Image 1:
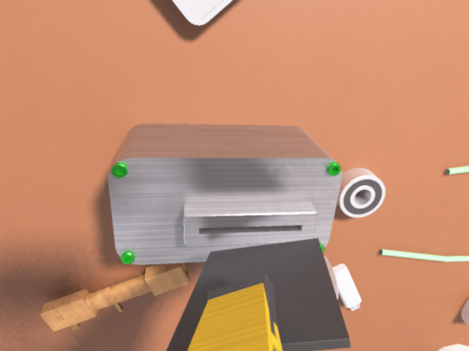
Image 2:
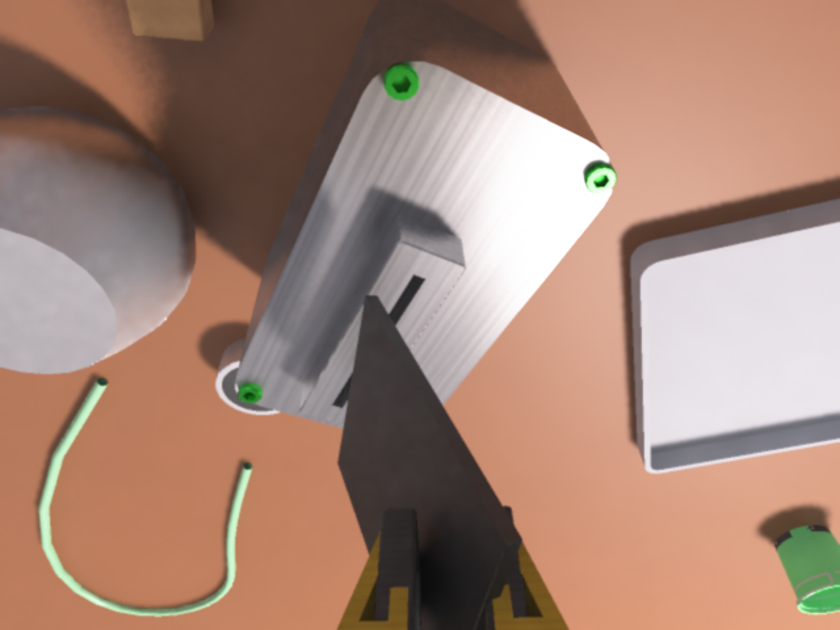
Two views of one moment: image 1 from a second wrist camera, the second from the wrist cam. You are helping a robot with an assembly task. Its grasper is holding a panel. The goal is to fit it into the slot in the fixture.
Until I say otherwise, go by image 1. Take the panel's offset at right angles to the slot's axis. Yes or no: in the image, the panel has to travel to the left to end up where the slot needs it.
Yes
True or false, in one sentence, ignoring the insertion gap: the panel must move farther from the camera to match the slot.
False, it must not move farther from the camera.
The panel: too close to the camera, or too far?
Too far
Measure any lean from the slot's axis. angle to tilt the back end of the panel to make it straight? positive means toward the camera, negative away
-18°
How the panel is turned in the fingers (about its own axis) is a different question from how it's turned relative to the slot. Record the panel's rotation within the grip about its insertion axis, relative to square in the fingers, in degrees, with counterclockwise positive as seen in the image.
-14°
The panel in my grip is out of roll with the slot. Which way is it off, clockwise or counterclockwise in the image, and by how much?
Counterclockwise, by 14°.
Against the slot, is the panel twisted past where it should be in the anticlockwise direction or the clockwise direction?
anticlockwise
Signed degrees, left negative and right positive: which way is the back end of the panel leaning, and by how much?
-10°
